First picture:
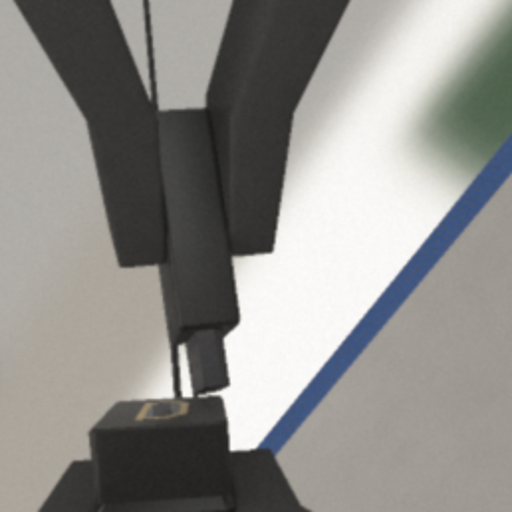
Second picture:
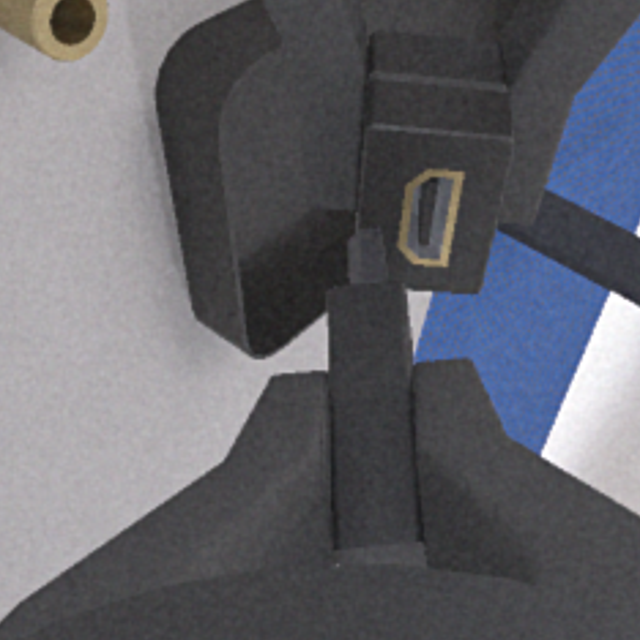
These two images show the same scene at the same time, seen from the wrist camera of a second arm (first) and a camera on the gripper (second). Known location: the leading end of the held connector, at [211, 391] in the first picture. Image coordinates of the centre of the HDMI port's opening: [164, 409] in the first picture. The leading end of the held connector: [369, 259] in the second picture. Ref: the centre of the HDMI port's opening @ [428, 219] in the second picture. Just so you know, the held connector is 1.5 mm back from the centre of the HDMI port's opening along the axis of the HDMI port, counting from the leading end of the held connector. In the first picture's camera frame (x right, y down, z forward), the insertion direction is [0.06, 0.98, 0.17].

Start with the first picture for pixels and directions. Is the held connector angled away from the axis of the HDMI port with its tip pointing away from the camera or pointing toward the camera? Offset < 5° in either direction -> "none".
Toward
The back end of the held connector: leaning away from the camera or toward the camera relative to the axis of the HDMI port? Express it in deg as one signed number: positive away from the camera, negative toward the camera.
11
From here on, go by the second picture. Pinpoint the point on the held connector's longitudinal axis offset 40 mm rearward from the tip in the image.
[383, 549]
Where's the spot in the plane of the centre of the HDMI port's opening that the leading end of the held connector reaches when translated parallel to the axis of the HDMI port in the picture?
[369, 251]
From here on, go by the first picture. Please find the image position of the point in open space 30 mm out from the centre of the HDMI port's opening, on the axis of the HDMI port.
[148, 202]
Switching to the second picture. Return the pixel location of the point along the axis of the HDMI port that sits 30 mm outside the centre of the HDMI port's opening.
[433, 400]
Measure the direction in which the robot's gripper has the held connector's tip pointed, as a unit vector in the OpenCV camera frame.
[-0.09, -0.85, 0.52]
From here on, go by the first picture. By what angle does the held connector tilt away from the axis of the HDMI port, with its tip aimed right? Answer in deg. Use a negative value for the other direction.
4
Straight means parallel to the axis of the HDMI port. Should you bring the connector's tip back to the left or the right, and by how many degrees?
The left, 4°
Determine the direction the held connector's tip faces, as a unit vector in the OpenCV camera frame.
[0.14, 0.99, -0.01]
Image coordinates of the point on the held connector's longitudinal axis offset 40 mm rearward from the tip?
[176, 145]
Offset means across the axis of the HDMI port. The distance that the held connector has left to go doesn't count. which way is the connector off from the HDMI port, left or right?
right
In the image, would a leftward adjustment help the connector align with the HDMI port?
Yes
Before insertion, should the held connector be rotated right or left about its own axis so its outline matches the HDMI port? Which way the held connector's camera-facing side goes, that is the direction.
Left
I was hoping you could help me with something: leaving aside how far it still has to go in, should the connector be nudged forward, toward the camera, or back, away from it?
forward
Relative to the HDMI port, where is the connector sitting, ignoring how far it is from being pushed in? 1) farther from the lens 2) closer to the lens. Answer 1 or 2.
1
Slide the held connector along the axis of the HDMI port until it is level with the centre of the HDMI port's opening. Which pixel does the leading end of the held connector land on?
[212, 400]
